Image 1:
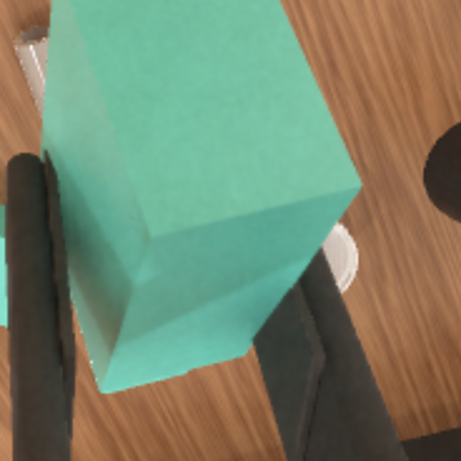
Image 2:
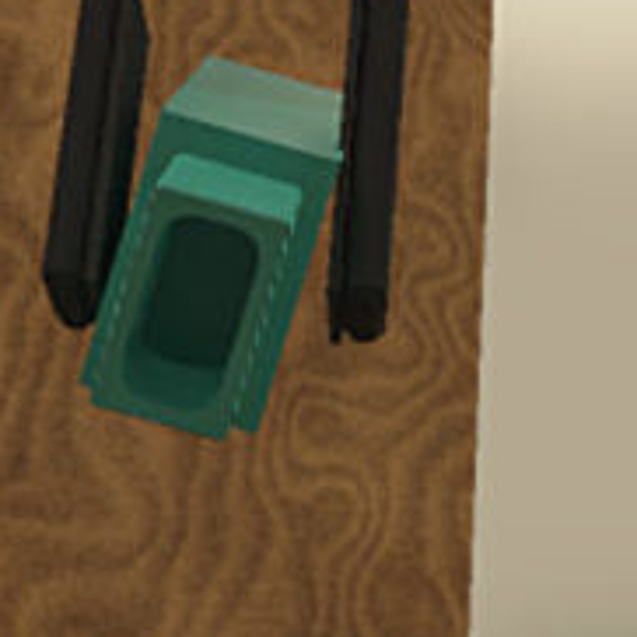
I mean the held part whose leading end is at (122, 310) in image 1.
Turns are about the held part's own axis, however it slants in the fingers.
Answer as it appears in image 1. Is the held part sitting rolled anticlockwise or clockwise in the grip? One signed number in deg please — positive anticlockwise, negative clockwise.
13.7
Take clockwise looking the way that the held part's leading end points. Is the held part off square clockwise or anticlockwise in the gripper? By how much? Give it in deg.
anticlockwise, 13.7°
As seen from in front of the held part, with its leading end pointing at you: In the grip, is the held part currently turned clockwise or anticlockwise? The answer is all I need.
clockwise
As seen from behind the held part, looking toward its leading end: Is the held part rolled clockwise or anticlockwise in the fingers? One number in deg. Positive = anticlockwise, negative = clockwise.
13.7
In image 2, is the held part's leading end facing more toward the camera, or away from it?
toward
